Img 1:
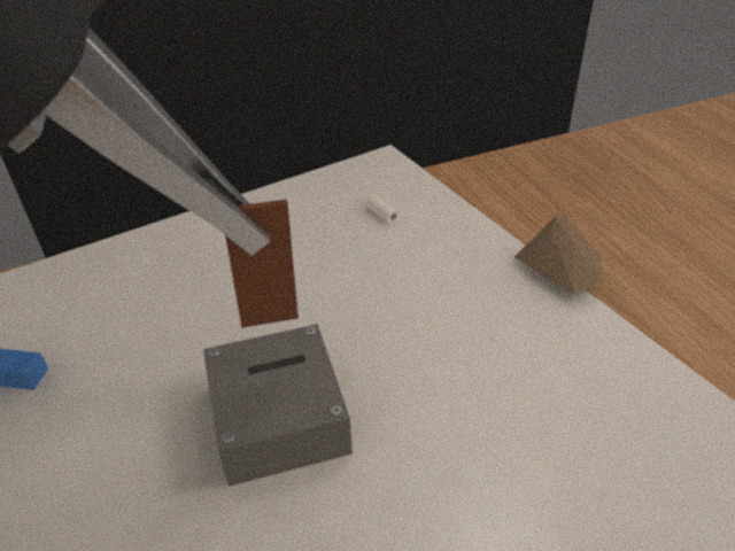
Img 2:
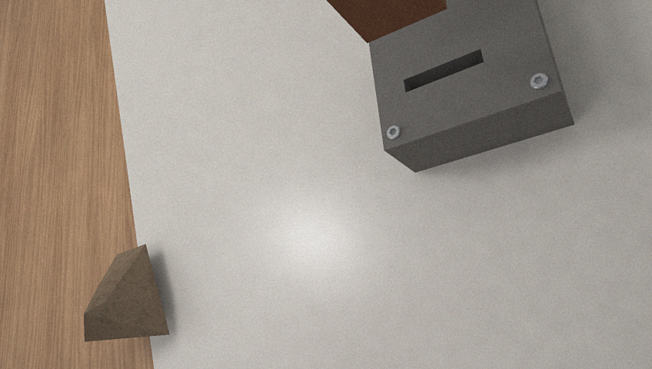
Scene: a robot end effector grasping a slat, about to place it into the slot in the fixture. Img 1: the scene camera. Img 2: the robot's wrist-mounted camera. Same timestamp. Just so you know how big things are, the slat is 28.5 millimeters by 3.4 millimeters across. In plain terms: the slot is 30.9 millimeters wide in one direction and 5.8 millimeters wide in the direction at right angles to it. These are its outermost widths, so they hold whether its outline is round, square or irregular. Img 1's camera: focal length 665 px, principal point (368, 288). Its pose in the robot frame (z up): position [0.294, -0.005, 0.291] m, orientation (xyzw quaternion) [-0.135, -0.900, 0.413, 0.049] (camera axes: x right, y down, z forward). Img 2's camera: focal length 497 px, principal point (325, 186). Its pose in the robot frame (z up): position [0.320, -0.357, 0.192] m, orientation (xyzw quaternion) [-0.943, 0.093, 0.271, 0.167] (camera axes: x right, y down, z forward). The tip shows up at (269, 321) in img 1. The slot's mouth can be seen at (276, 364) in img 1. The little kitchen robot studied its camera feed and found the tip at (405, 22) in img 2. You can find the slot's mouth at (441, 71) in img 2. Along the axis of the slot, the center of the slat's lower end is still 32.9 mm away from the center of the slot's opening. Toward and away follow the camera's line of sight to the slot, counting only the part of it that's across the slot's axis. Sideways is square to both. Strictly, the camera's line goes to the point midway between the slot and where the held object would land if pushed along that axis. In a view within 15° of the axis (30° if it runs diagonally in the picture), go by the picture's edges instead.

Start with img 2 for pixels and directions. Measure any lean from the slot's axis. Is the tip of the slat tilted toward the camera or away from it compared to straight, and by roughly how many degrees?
Toward the camera, 3°

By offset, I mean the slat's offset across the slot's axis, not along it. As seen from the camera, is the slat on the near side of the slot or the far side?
far

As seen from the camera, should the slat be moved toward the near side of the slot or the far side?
near

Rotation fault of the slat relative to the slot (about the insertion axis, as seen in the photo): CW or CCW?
CW

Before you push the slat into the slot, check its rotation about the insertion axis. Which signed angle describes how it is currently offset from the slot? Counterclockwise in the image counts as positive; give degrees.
-3°

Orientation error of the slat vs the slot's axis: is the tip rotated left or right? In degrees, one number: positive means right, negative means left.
0
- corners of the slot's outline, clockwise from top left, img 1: (247, 367), (304, 354), (306, 361), (248, 375)
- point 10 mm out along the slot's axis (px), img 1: (274, 351)
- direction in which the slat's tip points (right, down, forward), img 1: [-0.01, 0.73, 0.68]
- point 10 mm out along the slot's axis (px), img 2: (431, 58)
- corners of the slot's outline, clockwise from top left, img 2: (403, 79), (480, 48), (483, 62), (405, 92)
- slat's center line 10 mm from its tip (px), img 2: (391, 5)
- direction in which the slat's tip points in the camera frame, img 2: [0.56, 0.30, 0.77]
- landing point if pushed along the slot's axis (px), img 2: (441, 68)
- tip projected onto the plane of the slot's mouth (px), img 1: (277, 366)
